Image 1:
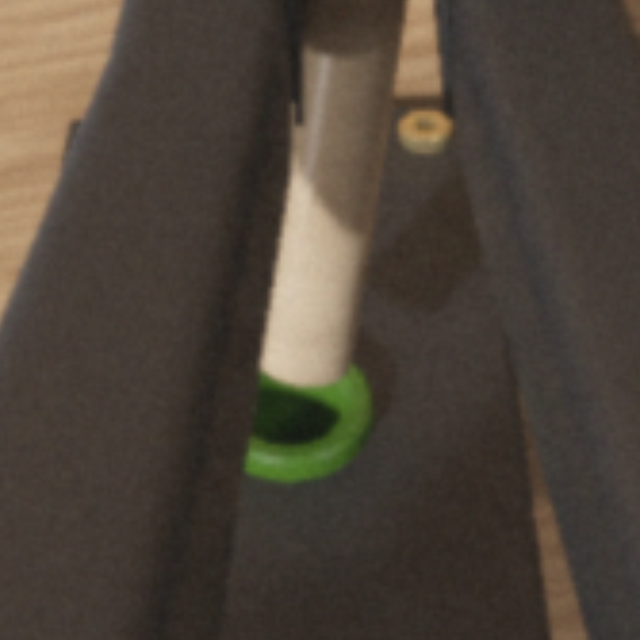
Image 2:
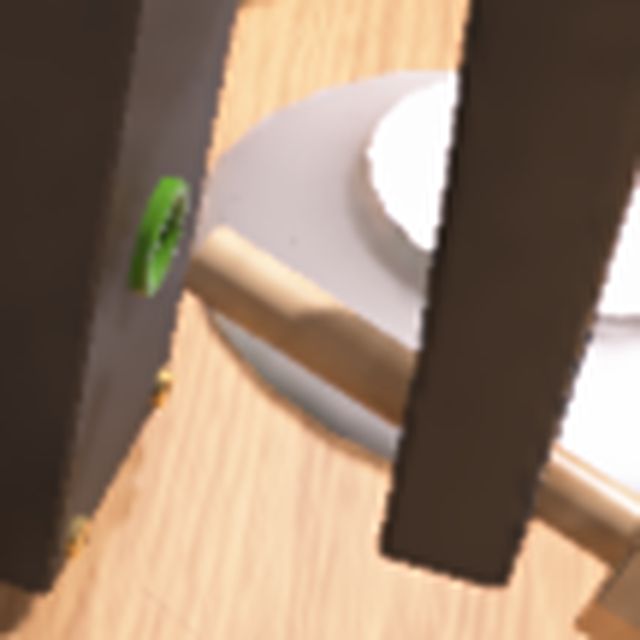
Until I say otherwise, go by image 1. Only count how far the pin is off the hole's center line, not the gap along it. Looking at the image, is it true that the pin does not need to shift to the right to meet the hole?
Yes
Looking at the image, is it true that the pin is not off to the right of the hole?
No
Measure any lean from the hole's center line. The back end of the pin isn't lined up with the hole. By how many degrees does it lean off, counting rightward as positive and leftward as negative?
+11°
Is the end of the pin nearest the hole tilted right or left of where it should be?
left
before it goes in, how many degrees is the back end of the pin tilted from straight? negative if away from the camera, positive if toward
-10°
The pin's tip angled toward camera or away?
toward
